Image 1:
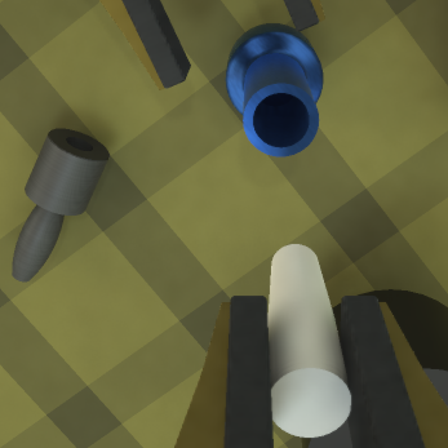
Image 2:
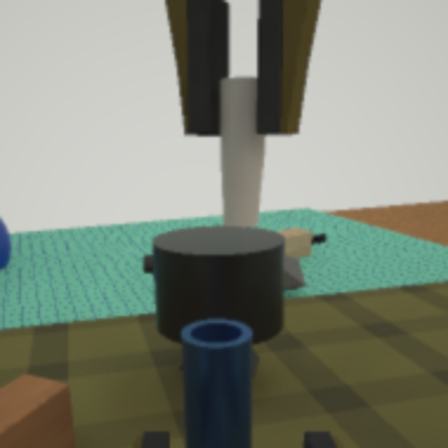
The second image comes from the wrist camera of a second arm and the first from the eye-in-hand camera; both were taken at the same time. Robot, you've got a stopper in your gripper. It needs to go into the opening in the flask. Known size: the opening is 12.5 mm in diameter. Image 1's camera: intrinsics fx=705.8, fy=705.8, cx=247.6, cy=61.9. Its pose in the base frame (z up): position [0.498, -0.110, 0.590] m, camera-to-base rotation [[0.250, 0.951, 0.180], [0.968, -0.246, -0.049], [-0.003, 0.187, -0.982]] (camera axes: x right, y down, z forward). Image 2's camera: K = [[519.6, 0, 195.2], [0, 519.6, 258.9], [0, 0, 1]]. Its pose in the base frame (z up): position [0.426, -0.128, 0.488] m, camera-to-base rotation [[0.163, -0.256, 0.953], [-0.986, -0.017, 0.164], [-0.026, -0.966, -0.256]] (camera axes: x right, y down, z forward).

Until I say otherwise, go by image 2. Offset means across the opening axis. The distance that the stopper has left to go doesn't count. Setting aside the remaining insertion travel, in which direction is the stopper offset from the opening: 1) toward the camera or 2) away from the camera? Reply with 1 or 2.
2

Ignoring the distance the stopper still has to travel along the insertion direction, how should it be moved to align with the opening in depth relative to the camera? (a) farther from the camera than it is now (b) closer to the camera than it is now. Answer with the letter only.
b

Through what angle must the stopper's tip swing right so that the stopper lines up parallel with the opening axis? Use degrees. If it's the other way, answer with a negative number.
2

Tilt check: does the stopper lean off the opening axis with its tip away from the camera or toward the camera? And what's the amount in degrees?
toward, 5°

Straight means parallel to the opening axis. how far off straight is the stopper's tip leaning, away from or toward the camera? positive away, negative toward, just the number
-5°

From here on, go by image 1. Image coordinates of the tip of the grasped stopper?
(295, 264)

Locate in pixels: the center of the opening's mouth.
(281, 120)

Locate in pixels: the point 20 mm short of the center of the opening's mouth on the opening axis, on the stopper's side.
(285, 148)

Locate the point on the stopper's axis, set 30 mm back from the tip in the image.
(306, 370)

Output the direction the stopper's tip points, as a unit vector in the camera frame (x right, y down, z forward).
[0.01, -0.27, 0.96]

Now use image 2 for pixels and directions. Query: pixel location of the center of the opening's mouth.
(216, 332)

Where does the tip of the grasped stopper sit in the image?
(240, 224)

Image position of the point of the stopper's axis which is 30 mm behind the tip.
(243, 108)

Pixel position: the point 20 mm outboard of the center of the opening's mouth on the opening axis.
(215, 250)

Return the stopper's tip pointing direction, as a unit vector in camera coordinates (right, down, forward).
[-0.01, 0.98, 0.18]

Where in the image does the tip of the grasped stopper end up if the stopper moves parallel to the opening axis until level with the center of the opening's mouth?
(240, 300)

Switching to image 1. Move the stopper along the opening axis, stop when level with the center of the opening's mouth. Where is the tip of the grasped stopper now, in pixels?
(289, 220)
